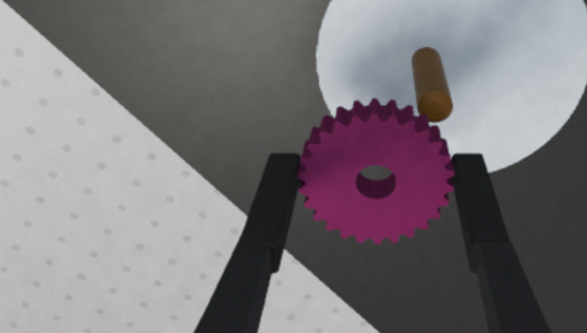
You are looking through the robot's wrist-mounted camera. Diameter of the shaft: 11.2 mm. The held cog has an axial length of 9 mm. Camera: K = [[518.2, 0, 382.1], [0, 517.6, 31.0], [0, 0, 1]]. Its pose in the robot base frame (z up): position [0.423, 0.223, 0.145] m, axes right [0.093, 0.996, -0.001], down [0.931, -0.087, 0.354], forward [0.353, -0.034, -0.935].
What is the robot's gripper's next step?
Move the held cog 19.7 mm to the right and 17.0 mm nearer to the camera. Then push it straight on.
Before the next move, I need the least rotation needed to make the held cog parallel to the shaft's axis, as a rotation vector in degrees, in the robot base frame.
[0, 0, 0]
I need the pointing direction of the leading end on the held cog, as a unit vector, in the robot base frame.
[0.00, 0.00, -1.00]
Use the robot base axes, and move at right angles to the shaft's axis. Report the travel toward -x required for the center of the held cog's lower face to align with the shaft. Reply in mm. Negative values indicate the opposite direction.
16.7
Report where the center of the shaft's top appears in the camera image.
[435, 110]
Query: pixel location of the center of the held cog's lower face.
[376, 164]
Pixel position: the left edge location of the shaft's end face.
[424, 111]
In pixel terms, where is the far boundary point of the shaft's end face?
[436, 120]
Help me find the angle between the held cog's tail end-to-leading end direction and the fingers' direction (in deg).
0.0 degrees
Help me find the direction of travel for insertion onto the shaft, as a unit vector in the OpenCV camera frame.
[0.00, -0.35, 0.94]
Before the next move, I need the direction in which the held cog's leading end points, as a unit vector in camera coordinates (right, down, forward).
[0.00, -0.36, 0.93]
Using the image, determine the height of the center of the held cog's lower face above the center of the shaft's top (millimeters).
1.6 mm
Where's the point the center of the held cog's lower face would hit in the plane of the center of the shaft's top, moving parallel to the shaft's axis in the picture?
[376, 161]
